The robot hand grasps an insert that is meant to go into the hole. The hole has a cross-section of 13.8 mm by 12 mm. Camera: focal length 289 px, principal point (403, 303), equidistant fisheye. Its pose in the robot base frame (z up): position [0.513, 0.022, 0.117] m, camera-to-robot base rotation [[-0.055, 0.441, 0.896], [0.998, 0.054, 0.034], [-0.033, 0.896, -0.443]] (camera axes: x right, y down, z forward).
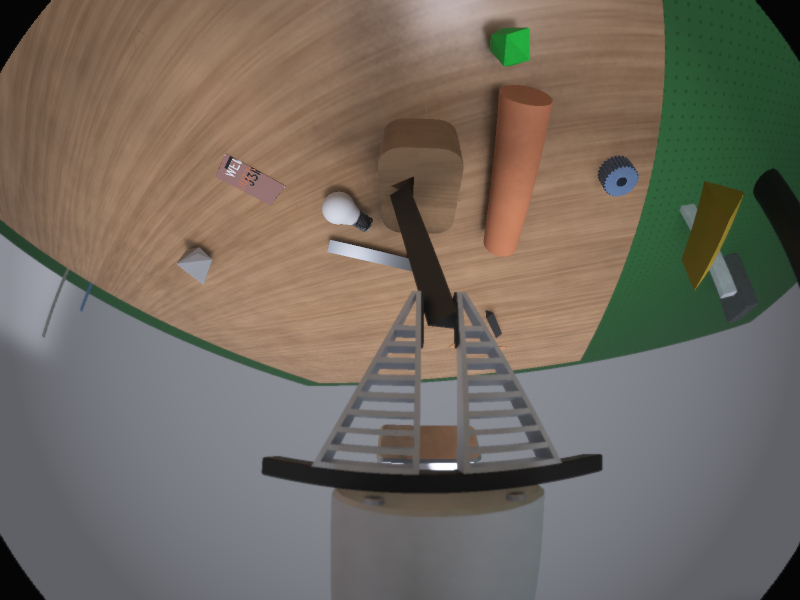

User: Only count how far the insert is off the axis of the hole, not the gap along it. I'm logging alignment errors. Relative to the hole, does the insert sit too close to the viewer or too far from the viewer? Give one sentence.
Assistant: It sits too far from the viewer.
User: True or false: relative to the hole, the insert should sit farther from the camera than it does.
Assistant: False
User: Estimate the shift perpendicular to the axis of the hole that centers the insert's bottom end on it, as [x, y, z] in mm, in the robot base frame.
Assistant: [-3.0, 1.8, 0.0]
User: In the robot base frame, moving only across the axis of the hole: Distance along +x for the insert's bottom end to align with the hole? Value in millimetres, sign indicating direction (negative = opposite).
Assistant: -3.0
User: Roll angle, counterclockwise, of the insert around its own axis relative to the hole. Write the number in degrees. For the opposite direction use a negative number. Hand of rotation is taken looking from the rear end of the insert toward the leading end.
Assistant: +1
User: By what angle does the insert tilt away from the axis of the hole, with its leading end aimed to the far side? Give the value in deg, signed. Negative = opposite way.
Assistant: +10
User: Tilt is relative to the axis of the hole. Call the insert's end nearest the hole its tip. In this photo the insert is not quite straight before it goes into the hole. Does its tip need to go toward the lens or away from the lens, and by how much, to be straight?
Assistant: Toward the lens, 10°
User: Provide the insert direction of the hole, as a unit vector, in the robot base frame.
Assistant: [0.00, 0.00, -1.00]
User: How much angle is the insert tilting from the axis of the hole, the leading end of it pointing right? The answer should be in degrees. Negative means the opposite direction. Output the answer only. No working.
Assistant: -13
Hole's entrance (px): (406, 186)
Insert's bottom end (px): (402, 193)
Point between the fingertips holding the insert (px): (438, 295)
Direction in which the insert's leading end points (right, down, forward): [-0.19, -0.79, 0.58]
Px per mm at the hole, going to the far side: 1.4
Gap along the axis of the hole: 2.8 mm
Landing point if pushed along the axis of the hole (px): (402, 190)
